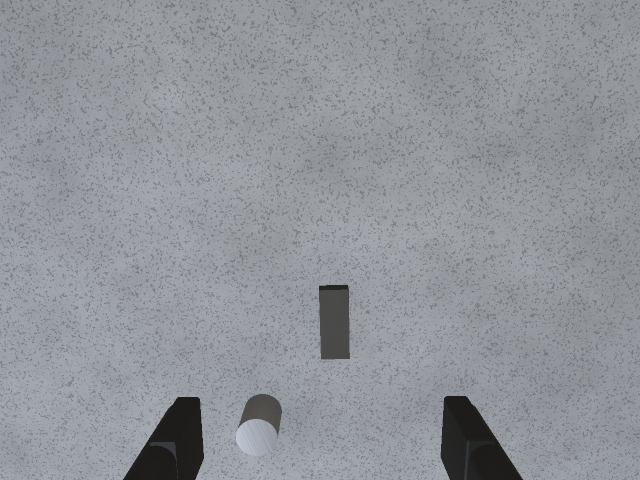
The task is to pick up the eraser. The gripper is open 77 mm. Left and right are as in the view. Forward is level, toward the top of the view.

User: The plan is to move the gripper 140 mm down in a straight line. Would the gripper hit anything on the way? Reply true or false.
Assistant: false
